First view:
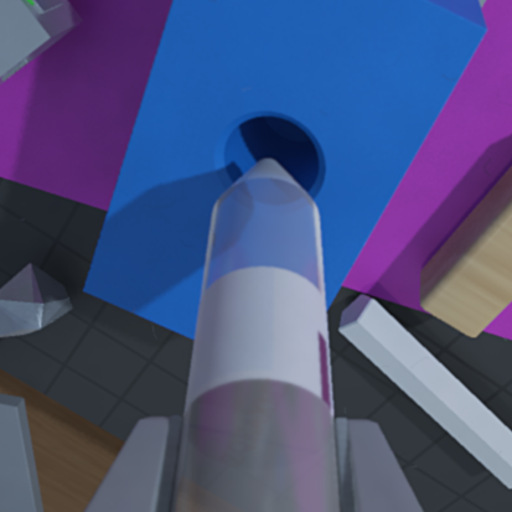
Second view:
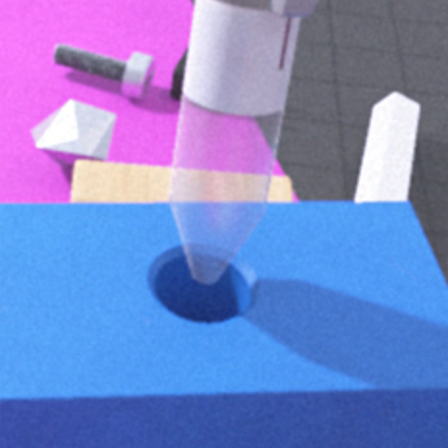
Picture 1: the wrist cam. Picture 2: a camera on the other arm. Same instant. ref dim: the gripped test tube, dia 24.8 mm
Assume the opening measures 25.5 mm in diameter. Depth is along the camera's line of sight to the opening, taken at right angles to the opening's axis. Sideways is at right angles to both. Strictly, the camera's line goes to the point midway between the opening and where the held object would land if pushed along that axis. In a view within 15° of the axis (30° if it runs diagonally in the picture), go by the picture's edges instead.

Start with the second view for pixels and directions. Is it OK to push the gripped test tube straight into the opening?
No. Tilt the gripped test tube's rear end 14° closer to the camera, pivoting on its tip. Then push it straight in.
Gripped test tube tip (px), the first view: (267, 168)
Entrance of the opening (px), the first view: (269, 165)
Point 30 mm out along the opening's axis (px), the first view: (241, 221)
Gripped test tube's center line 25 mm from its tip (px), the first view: (265, 229)
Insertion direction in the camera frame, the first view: [0.16, -0.48, 0.86]
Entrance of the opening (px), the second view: (203, 282)
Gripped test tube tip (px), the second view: (204, 277)
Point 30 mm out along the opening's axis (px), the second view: (217, 195)
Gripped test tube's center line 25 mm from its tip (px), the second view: (218, 192)
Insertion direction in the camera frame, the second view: [-0.08, 0.82, 0.57]
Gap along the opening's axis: 2 mm
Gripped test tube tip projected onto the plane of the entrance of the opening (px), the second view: (204, 282)
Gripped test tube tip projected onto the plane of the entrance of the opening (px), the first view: (268, 165)
